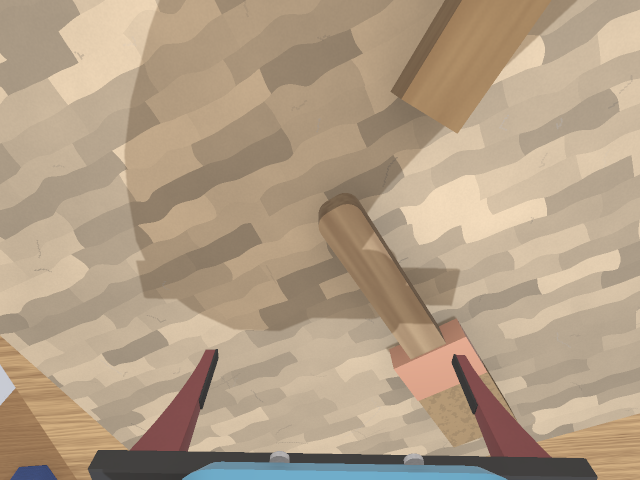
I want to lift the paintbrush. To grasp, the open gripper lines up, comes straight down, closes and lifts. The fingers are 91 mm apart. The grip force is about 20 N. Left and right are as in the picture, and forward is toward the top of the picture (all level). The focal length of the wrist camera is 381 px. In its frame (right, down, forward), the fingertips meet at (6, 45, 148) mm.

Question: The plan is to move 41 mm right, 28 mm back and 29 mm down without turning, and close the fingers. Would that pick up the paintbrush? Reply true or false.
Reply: true

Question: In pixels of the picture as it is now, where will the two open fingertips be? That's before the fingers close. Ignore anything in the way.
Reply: (323, 353) and (508, 357)

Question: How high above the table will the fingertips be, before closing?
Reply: 5 mm
